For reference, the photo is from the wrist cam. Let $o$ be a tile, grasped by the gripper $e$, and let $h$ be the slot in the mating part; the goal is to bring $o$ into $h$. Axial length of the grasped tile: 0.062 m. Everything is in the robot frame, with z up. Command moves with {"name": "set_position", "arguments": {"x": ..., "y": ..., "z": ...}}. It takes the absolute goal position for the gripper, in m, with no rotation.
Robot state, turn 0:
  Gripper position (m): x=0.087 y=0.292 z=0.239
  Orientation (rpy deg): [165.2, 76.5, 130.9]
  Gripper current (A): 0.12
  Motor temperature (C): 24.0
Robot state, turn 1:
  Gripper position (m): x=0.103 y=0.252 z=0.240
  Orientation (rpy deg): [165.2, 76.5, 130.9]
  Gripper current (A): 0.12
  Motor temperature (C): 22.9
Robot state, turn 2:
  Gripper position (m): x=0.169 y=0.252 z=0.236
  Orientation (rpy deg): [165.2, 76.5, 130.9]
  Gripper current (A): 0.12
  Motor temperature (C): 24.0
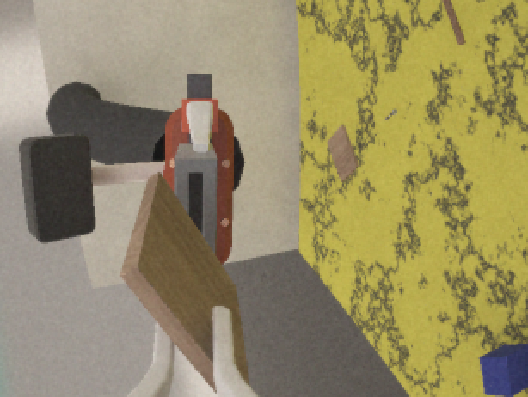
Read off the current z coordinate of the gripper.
0.236
